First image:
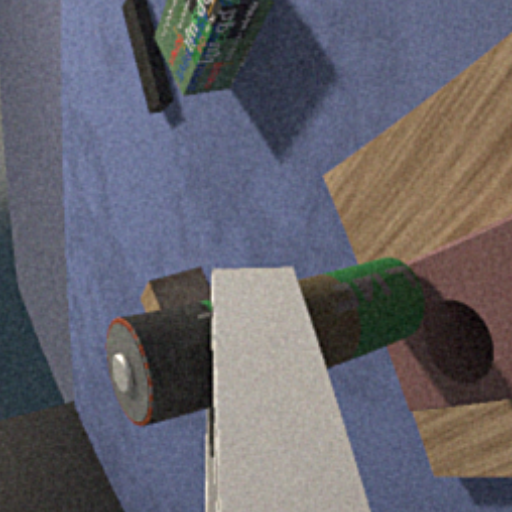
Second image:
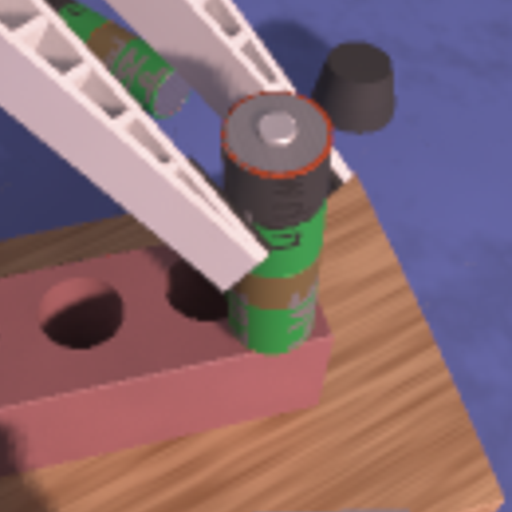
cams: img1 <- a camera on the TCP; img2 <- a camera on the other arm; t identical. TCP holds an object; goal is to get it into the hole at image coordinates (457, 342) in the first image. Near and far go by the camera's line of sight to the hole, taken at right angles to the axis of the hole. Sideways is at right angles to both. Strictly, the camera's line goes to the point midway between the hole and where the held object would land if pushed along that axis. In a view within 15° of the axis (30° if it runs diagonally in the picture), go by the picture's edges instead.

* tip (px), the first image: (392, 298)
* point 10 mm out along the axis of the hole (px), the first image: (429, 359)
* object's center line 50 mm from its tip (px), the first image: (219, 350)
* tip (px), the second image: (271, 317)
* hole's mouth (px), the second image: (206, 286)
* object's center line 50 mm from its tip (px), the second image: (275, 194)
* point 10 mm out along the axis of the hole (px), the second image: (208, 261)
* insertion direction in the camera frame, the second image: [-0.01, 0.50, 0.86]
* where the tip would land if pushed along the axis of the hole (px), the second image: (269, 326)
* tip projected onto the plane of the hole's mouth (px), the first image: (403, 293)
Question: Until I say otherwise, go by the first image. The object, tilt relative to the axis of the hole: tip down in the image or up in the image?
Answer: down
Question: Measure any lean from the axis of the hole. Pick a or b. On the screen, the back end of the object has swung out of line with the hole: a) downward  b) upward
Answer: b
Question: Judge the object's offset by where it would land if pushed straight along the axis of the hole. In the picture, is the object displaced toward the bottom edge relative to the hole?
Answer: No
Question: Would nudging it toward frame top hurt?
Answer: Yes
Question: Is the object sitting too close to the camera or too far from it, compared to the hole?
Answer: Too far
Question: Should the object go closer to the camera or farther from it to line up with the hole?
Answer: Closer
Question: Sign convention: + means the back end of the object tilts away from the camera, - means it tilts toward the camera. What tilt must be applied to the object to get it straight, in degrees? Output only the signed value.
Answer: +6.0
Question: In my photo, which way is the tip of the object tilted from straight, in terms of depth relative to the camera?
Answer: Away from the camera
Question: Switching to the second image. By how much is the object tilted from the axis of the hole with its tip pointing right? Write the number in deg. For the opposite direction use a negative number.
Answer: 3.2
